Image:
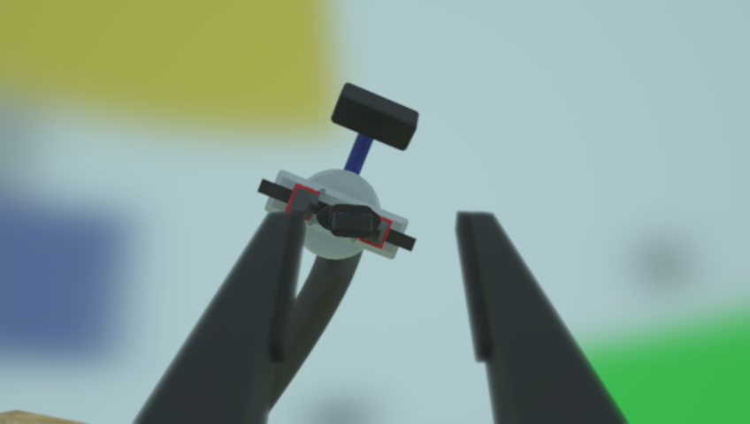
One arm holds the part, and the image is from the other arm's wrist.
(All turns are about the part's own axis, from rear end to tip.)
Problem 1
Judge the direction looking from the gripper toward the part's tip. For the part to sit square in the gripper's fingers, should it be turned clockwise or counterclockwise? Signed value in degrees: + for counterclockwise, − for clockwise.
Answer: 18

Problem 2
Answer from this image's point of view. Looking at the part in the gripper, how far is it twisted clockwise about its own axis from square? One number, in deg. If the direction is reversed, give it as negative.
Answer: -18

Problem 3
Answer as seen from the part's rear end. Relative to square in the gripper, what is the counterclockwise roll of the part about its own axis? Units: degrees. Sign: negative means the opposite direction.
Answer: -18

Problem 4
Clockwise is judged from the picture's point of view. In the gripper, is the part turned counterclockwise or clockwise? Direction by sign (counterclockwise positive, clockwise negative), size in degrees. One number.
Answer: 18
